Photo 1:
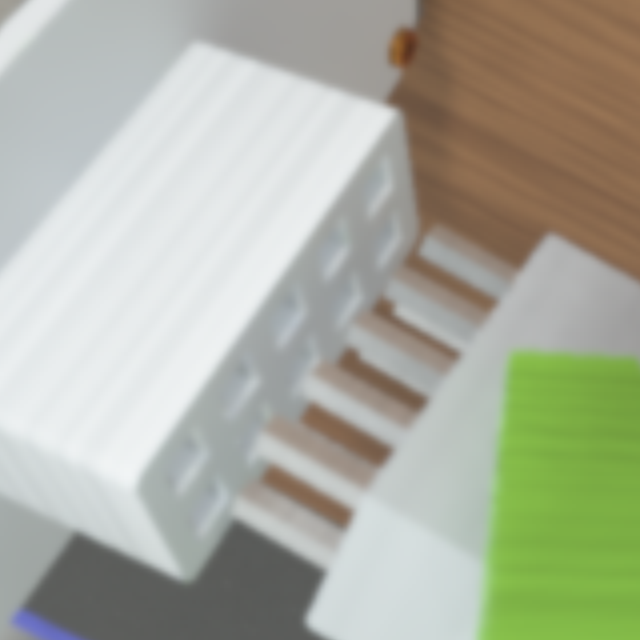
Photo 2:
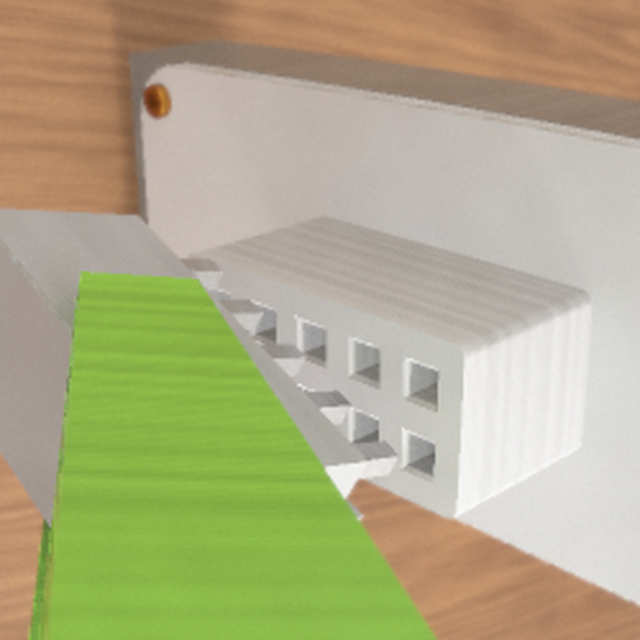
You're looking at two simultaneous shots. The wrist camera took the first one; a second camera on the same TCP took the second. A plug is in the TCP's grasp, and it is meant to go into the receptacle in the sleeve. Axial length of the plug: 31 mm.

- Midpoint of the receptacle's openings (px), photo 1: (296, 342)
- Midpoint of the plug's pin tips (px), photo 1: (341, 357)
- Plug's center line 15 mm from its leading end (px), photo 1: (488, 441)
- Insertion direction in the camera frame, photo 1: [-0.90, -0.36, 0.26]
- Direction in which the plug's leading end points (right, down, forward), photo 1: [-0.87, -0.50, 0.04]
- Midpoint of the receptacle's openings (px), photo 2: (311, 376)
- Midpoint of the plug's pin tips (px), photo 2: (279, 389)
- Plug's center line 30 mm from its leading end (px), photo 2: (47, 402)
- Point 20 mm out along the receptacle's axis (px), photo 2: (166, 431)
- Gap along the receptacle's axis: 5 mm
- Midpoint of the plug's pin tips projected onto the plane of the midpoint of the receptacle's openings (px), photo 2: (310, 377)
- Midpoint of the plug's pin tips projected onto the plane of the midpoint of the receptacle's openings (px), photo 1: (297, 339)

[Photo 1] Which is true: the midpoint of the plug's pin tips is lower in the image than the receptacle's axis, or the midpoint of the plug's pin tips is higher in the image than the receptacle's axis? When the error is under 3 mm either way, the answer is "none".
none

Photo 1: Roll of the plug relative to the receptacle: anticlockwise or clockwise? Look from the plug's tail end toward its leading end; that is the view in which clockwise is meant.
Clockwise

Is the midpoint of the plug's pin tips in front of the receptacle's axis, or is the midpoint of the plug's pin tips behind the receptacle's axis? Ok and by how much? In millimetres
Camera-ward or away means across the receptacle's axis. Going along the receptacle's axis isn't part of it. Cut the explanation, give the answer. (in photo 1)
0 mm

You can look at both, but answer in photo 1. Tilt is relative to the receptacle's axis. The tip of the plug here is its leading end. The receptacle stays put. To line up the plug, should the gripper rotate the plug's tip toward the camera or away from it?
Rotate the tip 12.9° away from the camera.

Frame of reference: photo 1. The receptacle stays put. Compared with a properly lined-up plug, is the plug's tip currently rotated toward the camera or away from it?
The tip is rotated 12.9° toward the camera.

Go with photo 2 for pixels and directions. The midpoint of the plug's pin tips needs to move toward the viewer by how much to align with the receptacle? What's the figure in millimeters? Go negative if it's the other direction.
0

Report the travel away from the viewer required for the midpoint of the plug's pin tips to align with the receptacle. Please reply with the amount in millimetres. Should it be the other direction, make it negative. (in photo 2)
0
